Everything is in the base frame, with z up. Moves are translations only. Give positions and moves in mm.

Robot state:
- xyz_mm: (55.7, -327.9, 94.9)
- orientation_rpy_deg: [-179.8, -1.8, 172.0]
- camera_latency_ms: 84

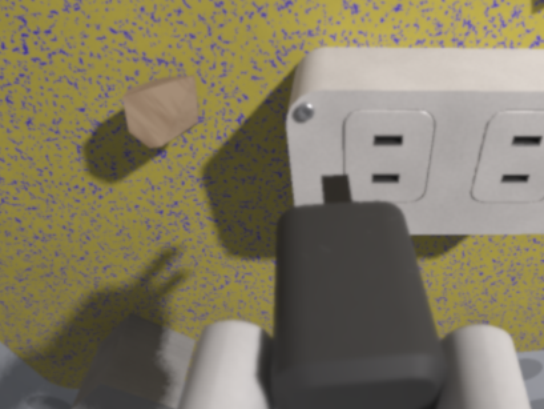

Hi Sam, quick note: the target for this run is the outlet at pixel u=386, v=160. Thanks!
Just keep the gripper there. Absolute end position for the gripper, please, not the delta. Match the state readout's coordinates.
(55.7, -327.9, 94.9)

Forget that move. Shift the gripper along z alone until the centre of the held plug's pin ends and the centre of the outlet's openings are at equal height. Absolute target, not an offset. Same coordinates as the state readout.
(55.7, -327.9, 72.3)
